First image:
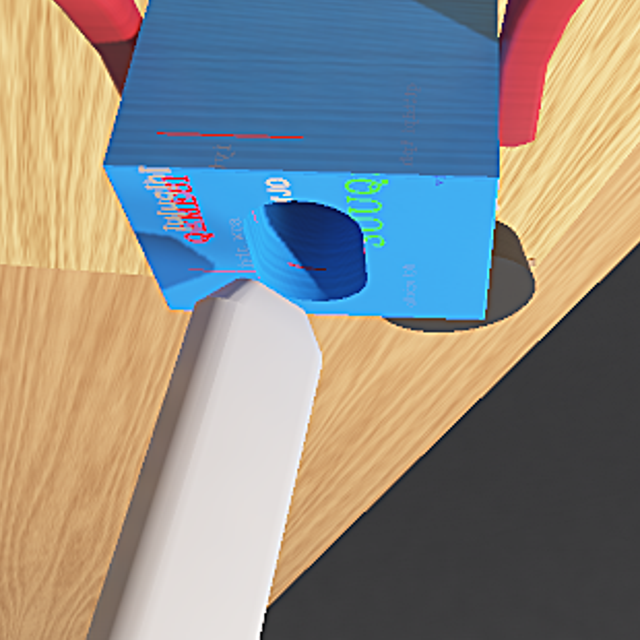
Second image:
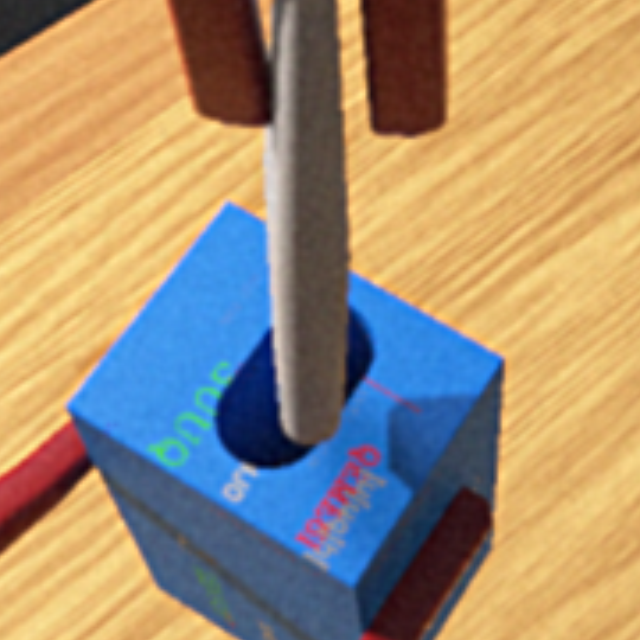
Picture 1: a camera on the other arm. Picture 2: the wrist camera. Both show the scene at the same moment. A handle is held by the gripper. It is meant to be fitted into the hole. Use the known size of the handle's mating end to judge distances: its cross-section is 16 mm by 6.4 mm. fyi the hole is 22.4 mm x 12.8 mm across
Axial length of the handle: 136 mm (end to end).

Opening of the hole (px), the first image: (307, 255)
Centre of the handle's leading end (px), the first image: (269, 300)
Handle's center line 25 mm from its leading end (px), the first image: (203, 541)
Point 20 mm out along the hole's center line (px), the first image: (285, 431)
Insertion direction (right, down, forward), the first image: [0.03, -0.81, 0.59]
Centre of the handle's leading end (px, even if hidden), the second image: (307, 384)
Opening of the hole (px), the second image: (296, 381)
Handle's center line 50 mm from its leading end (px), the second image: (306, 197)
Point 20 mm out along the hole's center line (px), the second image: (281, 305)
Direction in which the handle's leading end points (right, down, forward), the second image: [-0.09, 0.44, 0.90]
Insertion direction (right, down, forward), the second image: [-0.01, 0.51, 0.86]
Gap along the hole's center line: 6.5 mm
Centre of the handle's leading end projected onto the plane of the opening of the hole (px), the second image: (311, 406)
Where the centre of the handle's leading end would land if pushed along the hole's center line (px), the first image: (277, 246)

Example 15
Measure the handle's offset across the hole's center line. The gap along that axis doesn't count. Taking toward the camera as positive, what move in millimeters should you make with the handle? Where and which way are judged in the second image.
-3.4 mm

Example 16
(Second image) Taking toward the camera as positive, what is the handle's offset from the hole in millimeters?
3.4 mm

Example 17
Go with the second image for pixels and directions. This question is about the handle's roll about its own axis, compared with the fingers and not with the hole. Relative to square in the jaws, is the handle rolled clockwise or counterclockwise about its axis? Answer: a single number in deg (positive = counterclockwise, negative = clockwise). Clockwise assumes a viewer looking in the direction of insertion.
12

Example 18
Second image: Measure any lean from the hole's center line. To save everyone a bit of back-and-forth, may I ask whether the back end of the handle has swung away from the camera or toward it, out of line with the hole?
Toward

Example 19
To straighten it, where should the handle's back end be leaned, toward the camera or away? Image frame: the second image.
It should be leaned away from the camera.

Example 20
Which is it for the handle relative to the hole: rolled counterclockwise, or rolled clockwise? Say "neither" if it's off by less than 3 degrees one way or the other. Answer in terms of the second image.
Counterclockwise

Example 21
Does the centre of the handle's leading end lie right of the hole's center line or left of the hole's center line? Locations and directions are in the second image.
Right

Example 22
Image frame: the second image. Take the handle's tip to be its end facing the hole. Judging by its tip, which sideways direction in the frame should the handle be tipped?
Right

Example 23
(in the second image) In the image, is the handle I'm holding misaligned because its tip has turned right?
No
